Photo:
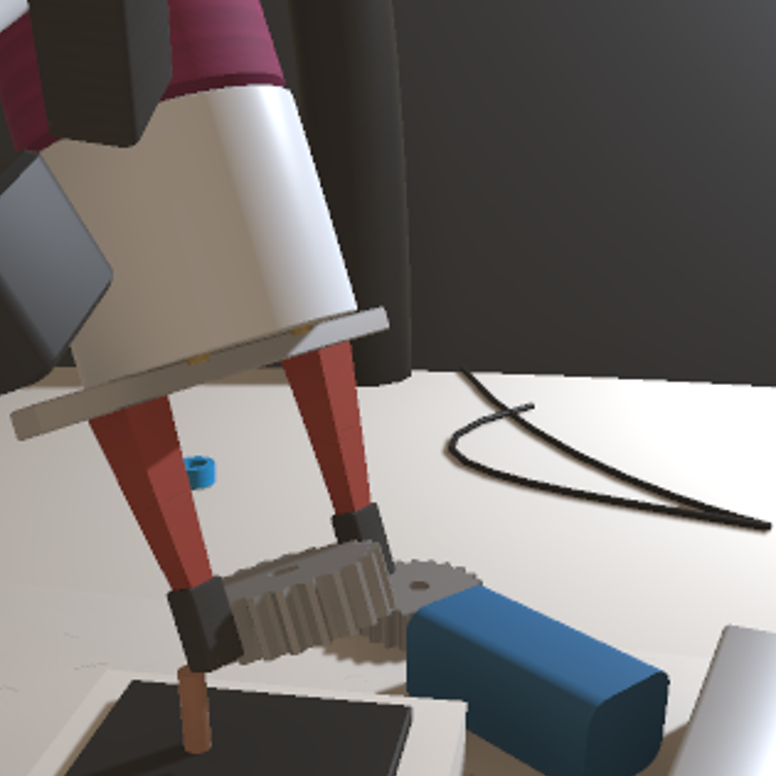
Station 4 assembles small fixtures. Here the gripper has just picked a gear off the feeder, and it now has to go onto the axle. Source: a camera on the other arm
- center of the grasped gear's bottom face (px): x=300, y=629
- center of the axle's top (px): x=191, y=670
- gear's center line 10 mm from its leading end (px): x=288, y=588
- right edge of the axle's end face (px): x=205, y=670
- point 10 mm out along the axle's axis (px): x=188, y=633
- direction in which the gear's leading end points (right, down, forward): [0.28, 0.94, 0.18]
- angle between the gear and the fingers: 0 deg
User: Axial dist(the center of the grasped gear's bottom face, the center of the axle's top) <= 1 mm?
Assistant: no
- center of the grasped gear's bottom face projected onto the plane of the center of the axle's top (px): x=302, y=682
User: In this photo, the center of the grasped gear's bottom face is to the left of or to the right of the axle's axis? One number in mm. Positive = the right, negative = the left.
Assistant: 26.1
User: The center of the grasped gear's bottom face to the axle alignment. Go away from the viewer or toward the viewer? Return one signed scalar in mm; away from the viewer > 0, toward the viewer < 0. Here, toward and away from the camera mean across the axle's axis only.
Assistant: 8.9
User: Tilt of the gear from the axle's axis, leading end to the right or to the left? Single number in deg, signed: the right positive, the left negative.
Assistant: 13
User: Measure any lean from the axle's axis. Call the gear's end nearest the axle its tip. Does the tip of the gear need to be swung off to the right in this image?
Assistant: No.
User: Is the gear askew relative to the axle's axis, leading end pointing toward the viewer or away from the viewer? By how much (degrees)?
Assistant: toward, 15 deg
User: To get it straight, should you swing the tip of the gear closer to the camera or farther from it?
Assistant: farther
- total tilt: 20 deg
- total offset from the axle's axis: 27.6 mm
